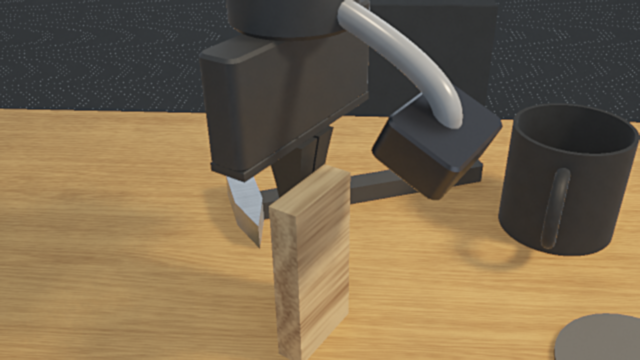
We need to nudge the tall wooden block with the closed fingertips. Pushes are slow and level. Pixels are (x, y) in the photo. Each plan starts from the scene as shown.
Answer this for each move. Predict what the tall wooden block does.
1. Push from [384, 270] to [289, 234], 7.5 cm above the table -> It starts to tip over.
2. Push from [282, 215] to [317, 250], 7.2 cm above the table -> It starts to tip over.
